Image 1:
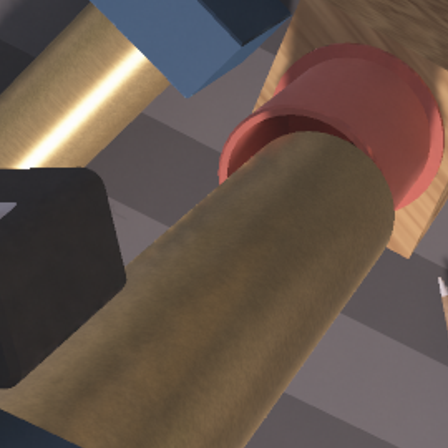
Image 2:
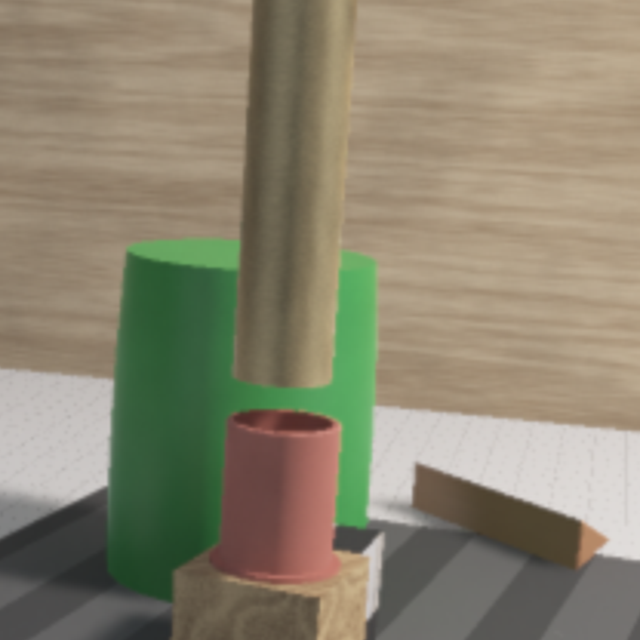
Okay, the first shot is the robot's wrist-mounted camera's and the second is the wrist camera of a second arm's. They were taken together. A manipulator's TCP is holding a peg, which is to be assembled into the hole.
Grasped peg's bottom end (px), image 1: [318, 206]
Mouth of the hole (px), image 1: [301, 188]
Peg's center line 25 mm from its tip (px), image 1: [258, 273]
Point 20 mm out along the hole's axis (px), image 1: [254, 236]
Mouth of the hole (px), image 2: [283, 420]
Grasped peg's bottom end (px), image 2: [281, 377]
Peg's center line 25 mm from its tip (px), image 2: [289, 256]
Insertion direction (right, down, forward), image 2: [-0.05, 0.97, 0.24]
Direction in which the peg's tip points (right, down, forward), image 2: [-0.05, 0.97, 0.24]
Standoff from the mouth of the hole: 8.0 mm
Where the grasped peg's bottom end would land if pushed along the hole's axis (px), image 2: [279, 415]
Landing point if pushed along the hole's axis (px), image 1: [335, 188]
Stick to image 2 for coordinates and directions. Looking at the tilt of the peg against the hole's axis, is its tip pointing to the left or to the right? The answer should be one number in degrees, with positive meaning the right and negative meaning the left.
0
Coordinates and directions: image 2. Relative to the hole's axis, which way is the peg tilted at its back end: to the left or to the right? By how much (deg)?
0°
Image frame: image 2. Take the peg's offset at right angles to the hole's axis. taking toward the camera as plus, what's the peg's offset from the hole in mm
-4.6 mm
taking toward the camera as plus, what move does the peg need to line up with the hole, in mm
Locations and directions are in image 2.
+4.6 mm
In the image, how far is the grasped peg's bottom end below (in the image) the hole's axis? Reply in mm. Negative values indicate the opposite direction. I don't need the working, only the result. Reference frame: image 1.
-0.1
